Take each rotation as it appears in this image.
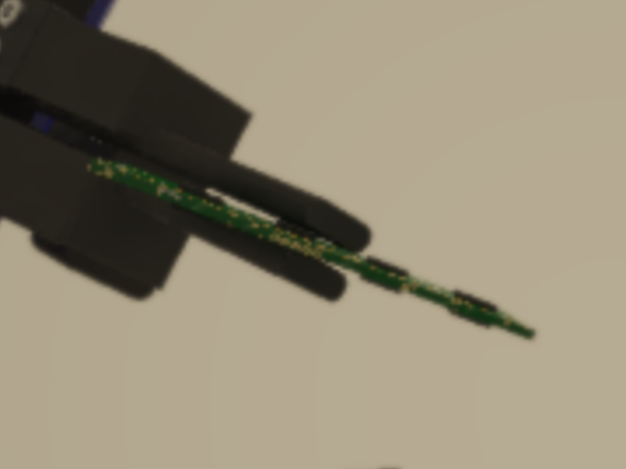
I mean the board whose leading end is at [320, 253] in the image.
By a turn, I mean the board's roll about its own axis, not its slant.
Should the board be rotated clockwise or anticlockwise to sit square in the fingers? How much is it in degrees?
Clockwise, 6 degrees
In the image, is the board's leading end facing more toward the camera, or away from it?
Toward
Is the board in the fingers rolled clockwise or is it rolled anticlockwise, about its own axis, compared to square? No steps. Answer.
Anticlockwise
